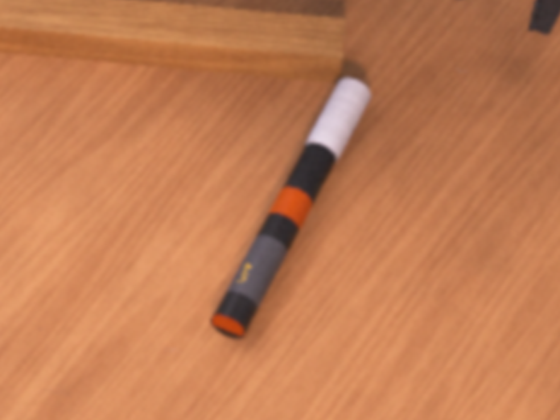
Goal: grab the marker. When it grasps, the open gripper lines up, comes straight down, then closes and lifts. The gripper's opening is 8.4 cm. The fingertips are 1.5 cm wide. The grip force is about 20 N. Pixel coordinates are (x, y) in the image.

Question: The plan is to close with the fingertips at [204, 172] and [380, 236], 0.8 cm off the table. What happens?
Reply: It's held firmly, and lifts cleanly.
